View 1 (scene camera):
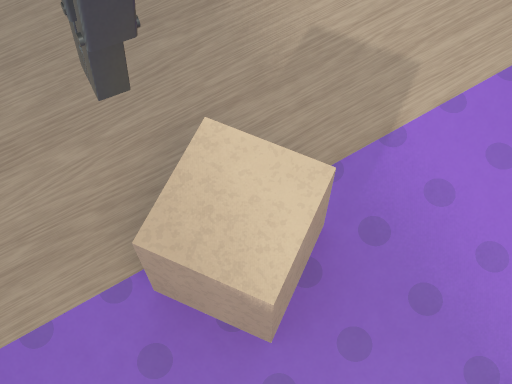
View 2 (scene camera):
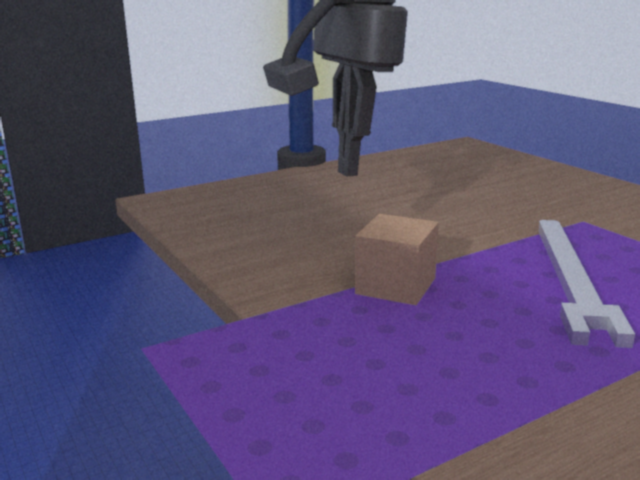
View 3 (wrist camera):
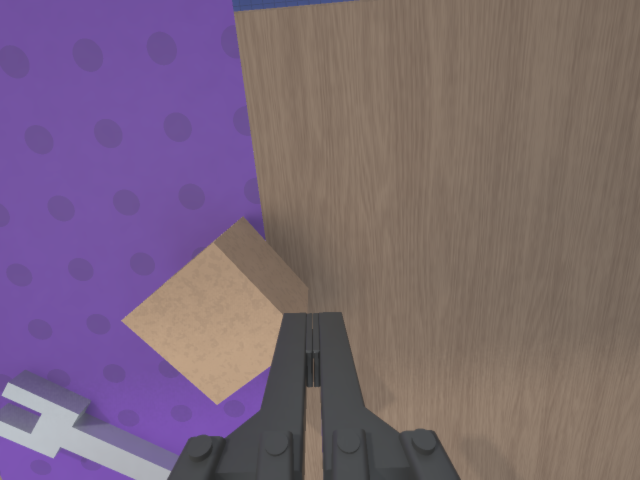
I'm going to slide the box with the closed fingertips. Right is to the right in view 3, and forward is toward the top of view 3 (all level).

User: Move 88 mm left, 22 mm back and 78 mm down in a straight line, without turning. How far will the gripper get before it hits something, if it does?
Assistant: About 79 mm
